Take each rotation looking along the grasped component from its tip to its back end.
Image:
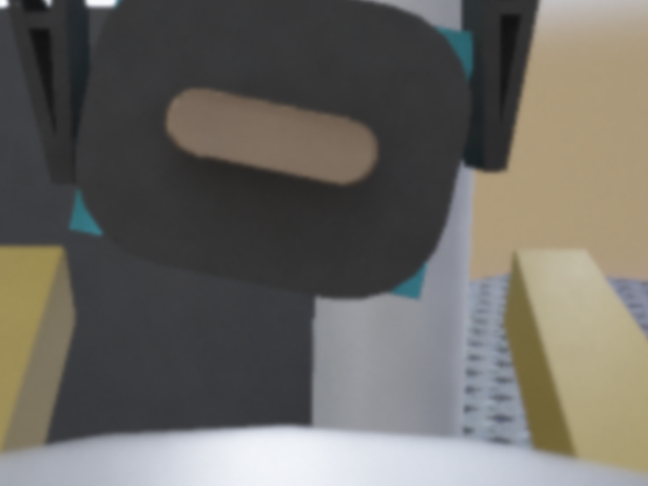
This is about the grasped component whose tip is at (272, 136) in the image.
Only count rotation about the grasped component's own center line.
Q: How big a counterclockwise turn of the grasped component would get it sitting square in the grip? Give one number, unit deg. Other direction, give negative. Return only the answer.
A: 13
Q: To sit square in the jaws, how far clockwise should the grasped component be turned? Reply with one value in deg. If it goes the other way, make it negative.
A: -13
